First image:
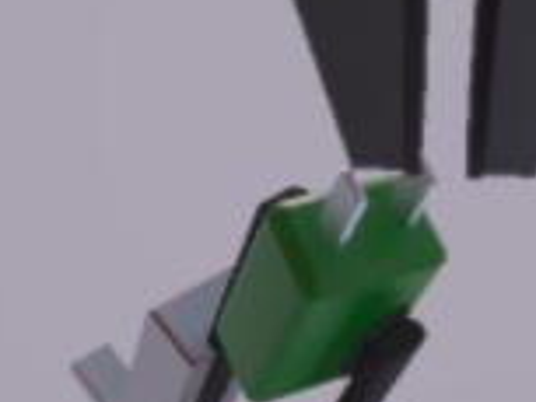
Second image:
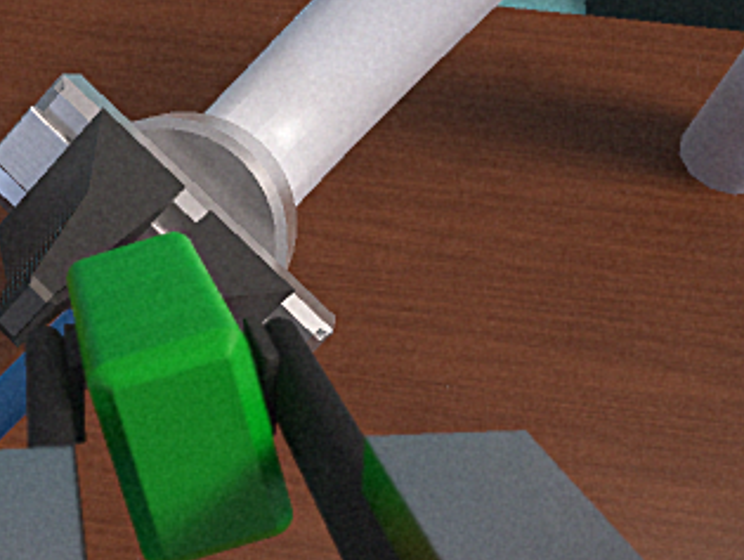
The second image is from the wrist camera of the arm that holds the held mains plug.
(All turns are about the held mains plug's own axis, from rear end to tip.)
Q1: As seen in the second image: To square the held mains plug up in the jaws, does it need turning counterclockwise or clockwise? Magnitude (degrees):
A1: Clockwise, 16 degrees
